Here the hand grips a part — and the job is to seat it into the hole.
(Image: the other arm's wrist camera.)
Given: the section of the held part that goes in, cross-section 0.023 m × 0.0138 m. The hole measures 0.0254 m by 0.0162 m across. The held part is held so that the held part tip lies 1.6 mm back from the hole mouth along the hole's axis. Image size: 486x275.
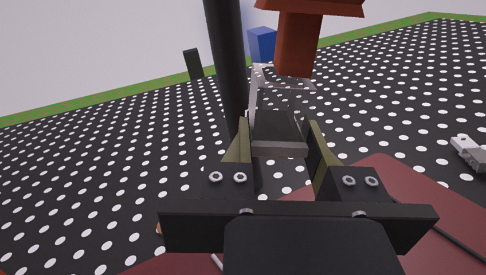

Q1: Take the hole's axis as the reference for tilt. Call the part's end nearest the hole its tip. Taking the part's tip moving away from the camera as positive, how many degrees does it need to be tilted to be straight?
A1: 4°
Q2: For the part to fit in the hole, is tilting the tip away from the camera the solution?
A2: Yes
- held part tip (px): [290, 71]
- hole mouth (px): [281, 74]
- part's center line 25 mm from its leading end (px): [299, 9]
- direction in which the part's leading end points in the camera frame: [-0.07, 0.89, 0.45]
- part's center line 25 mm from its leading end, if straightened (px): [300, 9]
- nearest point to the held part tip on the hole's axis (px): [281, 70]
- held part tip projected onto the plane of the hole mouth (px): [289, 74]
